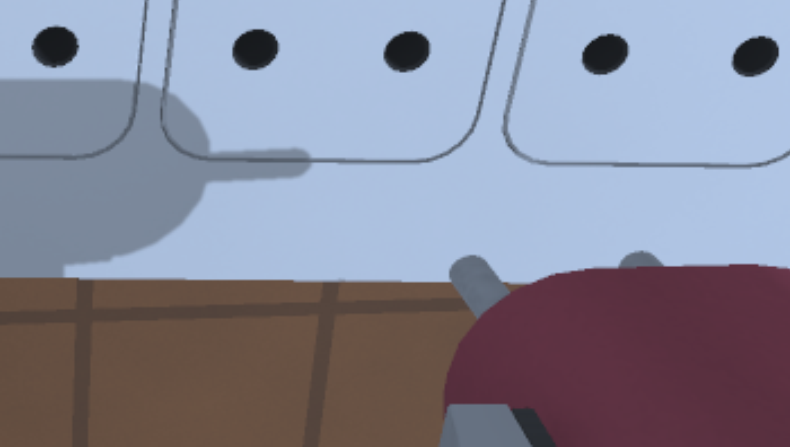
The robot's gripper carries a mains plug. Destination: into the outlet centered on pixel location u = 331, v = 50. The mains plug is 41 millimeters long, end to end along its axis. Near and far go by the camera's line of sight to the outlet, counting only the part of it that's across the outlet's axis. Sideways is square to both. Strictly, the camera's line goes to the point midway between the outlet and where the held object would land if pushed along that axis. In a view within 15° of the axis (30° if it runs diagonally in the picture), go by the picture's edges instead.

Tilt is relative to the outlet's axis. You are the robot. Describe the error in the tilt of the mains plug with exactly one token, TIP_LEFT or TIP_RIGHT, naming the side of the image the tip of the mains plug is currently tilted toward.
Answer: TIP_LEFT

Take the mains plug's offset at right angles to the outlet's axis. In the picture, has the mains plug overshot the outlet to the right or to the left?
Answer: It has overshot to the right.

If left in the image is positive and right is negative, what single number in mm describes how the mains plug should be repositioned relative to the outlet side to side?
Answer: +5.6 mm

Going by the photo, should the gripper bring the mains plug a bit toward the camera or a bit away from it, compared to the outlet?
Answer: A bit toward the camera, 22.6 mm.

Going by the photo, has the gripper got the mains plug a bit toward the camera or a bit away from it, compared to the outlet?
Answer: A bit away from the camera, 22.6 mm.

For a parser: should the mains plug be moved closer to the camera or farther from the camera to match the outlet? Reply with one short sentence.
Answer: It should be moved closer to the camera.
